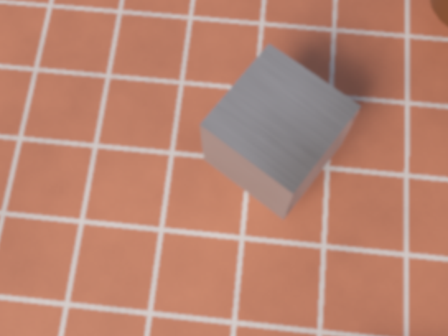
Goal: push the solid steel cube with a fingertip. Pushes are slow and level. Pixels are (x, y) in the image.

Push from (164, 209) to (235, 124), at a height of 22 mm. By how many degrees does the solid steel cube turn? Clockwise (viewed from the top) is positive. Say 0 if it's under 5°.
36
